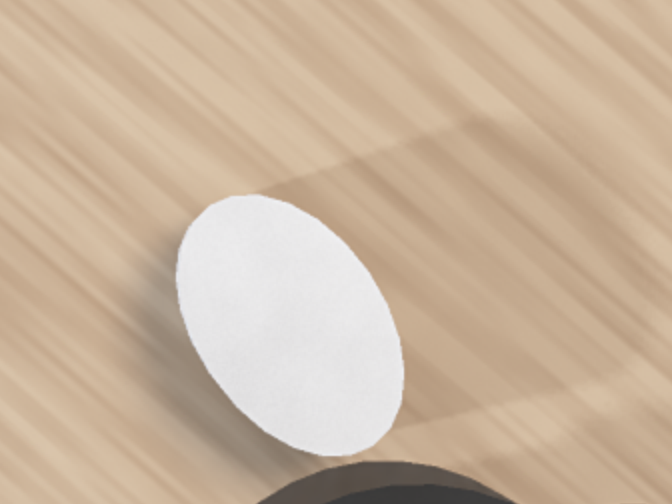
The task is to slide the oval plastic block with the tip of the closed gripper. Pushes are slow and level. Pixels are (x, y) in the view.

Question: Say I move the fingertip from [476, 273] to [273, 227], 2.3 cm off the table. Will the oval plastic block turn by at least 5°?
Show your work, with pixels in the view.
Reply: In the view, it goes mostly left.
The center of mass is at [285, 323].
The push's line passes above the center of mass.
Pushing left, above the center of mass, turns it counterclockwise.
Answer: Yes
